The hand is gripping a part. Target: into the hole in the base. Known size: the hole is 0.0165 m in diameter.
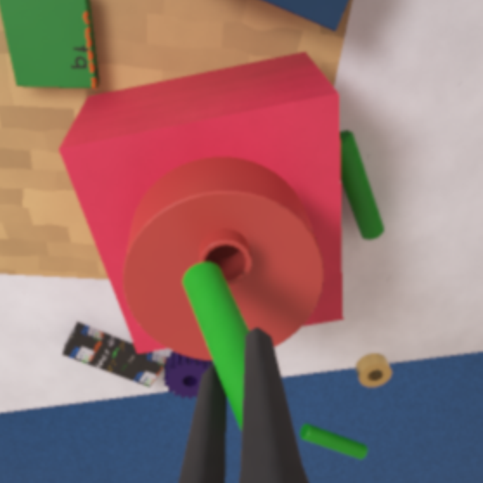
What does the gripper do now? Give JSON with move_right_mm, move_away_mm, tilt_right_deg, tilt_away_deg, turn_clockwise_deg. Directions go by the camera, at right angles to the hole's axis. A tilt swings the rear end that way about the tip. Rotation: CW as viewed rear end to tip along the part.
{"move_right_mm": 9.8, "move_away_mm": 2.6, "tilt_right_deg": -15, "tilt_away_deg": -9, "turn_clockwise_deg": 0}

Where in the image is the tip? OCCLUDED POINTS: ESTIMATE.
[201, 276]

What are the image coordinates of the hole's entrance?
[225, 264]

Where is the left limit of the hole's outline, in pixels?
[205, 265]

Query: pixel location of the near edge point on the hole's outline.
[224, 246]

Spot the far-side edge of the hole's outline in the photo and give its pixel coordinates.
[226, 281]

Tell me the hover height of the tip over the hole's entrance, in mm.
11.4

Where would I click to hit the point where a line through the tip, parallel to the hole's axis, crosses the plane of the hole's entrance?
[200, 260]

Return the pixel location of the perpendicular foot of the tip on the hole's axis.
[227, 280]

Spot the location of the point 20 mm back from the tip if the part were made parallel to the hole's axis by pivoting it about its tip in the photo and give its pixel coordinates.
[202, 307]

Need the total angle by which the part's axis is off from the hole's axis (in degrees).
17.3
